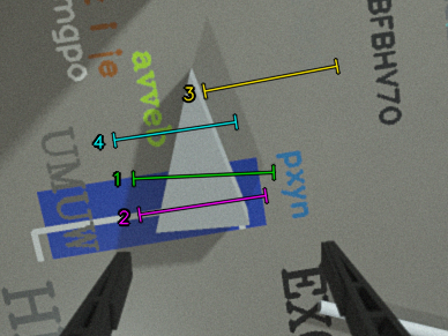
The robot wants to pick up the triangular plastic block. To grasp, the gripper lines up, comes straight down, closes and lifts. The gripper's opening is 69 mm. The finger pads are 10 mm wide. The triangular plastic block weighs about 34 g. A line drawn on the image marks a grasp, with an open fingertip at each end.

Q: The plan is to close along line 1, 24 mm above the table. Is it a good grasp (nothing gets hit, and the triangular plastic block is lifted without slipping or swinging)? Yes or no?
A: No
